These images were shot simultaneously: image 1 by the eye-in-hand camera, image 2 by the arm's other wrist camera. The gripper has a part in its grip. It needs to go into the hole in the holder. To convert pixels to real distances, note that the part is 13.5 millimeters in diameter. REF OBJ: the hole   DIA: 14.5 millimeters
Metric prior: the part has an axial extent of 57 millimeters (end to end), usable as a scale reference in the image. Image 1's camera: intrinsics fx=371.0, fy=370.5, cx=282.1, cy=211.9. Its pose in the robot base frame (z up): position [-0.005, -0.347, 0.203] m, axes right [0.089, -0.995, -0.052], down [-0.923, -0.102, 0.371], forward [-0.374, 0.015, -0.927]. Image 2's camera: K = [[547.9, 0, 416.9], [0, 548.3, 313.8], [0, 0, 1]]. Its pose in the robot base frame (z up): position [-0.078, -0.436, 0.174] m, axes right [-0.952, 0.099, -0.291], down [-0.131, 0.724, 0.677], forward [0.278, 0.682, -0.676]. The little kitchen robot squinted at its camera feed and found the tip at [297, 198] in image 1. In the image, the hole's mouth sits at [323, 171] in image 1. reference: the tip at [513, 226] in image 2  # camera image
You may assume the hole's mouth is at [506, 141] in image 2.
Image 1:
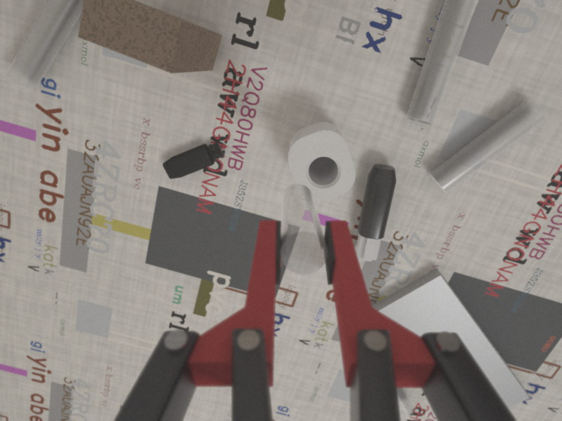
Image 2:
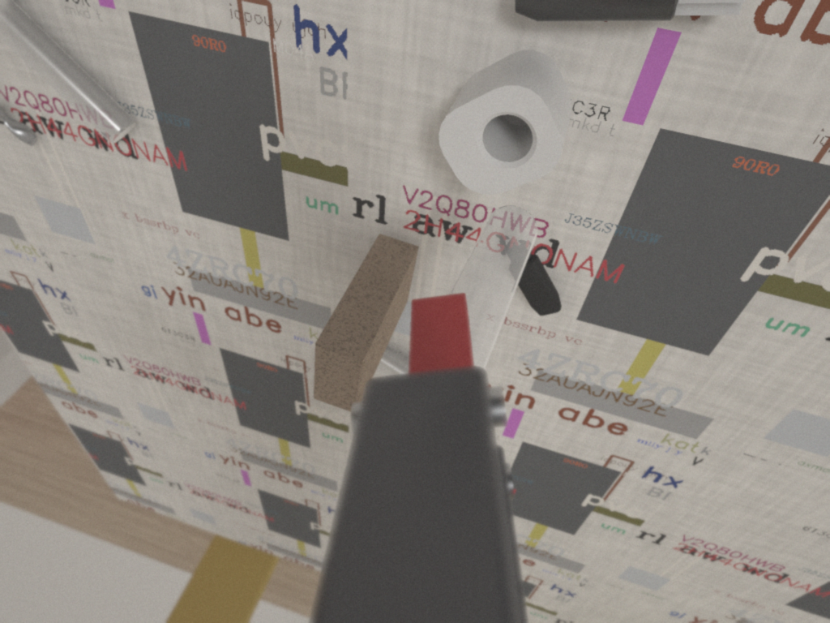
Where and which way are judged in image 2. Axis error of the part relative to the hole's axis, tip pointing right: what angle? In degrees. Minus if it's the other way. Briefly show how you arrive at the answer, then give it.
Tip at [513, 226]
30 mm back along its center line: [481, 294]
If it were straight, that would be at [490, 300]
The difference has a component of 10.1 px left
At about 4.37 px/mm, that's 10.1 / 4.37 = 2.3 mm
Its rear end leans asin(2.3 / 30) = 4° that way, so its tip points right
=> +4
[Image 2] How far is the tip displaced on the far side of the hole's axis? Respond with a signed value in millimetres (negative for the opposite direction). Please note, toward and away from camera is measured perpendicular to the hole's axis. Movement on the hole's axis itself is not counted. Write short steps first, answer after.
Image 2: tip at [513, 226], hole at [506, 141]
Image 1: tip at [297, 198], hole at [323, 171]
Let g be the gap along the axis, d the offset away from image 2's camera, and s the offset to the right in image 2
s ≈ 9.3 mm
In image 2 it looks 19.4 mm out along the axis: 0.47 g + 0.88 d - 0.05 s = 19.4
In image 1 it looks 9.0 mm out along the axis: 0.27 g - 0.53 d + 0.8 s = 9.0
Solving: g = 24.5 mm, d = 9.5 mm
=> +9.5
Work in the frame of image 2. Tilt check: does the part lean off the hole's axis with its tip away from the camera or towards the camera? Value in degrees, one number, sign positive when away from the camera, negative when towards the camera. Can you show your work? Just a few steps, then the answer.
If it were straight, the part would be seen about 36° from end-on
It's seen about 34° from end-on
Its rear end leans 36 - 34 = 2° towards the camera, so its tip points away from the camera
=> +2
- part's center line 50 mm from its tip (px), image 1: [302, 243]
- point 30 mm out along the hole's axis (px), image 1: [327, 191]
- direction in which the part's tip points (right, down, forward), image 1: [0.00, -0.31, 0.95]
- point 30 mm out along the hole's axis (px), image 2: [484, 197]
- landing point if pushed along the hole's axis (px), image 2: [527, 179]
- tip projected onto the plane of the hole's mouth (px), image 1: [298, 181]
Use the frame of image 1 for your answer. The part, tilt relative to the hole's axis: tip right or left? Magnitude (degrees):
left, 3°
